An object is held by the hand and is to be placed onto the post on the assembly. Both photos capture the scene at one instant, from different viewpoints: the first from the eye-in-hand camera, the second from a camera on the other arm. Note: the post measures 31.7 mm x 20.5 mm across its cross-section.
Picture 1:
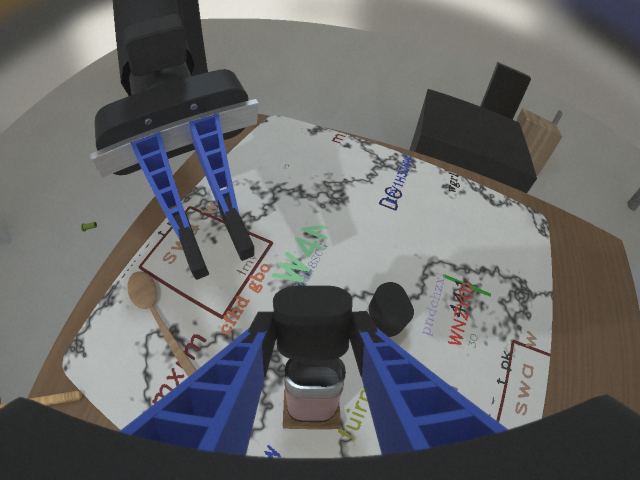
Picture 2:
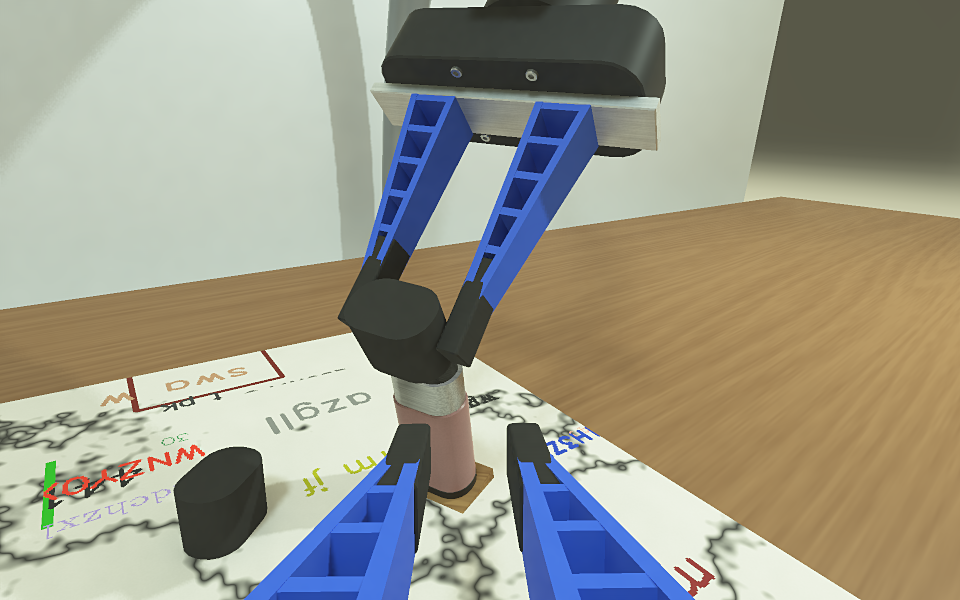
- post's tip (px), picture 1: x=315, y=370
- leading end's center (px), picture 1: x=312, y=343
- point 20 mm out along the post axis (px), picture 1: x=317, y=353
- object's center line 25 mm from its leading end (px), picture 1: x=312, y=302
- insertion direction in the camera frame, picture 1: [-0.05, 0.75, 0.66]
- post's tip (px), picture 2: x=425, y=366
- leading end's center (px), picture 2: x=411, y=352
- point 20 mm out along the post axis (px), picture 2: x=419, y=326
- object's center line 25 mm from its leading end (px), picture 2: x=392, y=310
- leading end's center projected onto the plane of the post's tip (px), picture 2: x=416, y=380
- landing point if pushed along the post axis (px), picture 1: x=312, y=356
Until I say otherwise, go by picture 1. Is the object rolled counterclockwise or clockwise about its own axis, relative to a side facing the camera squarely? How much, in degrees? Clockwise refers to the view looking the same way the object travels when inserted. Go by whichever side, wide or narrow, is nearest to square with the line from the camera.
0 degrees
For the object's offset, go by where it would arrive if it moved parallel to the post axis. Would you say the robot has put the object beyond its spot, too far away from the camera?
Yes
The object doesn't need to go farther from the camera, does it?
No, it doesn't.
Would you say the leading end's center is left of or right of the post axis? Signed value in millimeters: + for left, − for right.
2.4
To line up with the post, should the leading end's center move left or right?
right
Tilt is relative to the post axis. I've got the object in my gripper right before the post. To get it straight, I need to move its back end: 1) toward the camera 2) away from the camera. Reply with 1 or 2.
1
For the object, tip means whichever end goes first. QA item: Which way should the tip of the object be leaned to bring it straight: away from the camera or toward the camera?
The tip should be leaned 18° away from the camera.
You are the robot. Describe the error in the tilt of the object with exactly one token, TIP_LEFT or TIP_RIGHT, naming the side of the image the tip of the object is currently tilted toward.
TIP_RIGHT
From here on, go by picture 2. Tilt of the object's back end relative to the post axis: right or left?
left
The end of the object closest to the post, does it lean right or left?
It leans right.
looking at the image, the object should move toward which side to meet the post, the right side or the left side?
the right side
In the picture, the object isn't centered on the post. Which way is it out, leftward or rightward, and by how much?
Leftward, 4.4 mm
